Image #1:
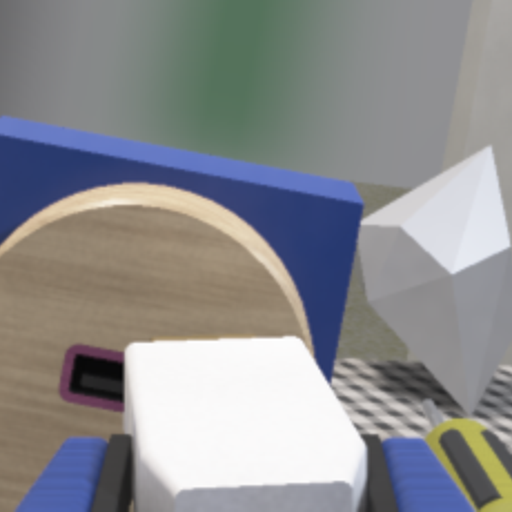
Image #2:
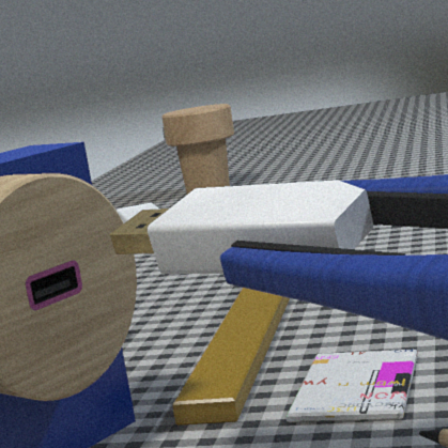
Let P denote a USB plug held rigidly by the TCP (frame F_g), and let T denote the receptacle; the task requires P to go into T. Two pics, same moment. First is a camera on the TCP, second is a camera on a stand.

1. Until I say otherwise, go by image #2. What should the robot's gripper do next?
Tilt the USB plug's rear end 3° down in the image and 6° toward the camera, pivoting on its tip. Roll it 11° clockwise, as seen from its rear end. Move the USB plug 11.5 mm down in the image and 5.8 mm toward the camera. Then slide it straight in.
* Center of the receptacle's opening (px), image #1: x=120, y=381
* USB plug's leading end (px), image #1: x=203, y=354
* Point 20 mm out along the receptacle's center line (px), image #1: x=105, y=434
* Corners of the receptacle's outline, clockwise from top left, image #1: x=75, y=352, x=173, y=371, x=165, y=411, x=67, y=392
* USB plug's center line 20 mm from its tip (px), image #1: x=222, y=411
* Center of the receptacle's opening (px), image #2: x=54, y=284
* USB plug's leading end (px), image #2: x=128, y=231
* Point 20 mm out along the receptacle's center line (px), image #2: x=122, y=290
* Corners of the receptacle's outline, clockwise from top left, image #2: x=29, y=282, x=74, y=265, x=78, y=287, x=34, y=305
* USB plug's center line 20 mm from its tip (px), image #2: x=211, y=229
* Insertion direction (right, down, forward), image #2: [-0.75, -0.06, 0.66]
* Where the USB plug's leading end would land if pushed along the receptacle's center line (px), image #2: x=77, y=230
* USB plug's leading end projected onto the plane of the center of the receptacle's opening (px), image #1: x=205, y=321
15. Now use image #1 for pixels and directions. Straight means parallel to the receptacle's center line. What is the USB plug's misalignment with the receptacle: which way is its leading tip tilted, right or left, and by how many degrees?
Left, 7 degrees
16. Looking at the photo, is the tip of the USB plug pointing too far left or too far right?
It's pointing too far left.
